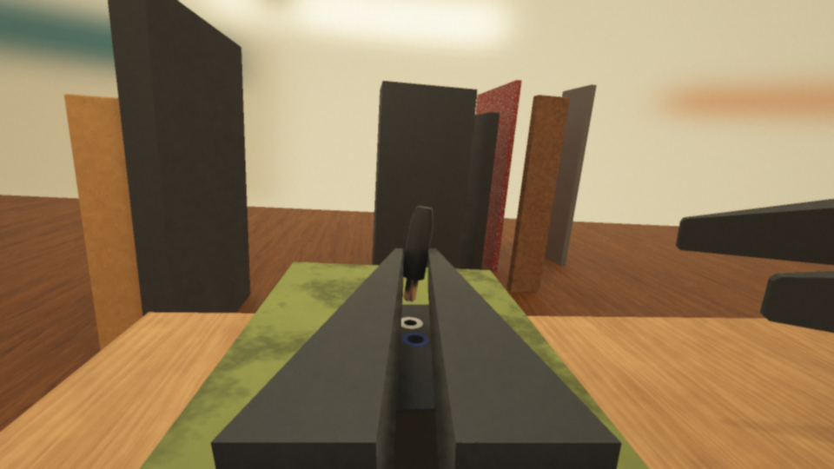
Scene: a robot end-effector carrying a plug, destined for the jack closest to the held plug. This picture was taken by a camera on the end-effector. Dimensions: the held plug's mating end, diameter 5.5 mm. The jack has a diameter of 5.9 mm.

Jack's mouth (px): (410, 322)
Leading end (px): (409, 300)
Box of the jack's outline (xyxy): [403, 319, 417, 325]
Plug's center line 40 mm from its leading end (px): (423, 211)
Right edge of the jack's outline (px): (417, 323)
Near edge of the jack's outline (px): (410, 325)
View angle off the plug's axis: 70°
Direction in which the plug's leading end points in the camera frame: [-0.16, 0.97, 0.18]
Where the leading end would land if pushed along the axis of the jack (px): (407, 321)
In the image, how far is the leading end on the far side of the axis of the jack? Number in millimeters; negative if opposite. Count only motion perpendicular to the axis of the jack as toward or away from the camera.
+1
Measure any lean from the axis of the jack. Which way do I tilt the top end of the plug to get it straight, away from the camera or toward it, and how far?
Toward the camera, 4 degrees
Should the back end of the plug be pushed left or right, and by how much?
Left, 5°
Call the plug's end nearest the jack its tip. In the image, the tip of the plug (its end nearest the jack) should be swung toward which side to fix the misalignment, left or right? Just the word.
right
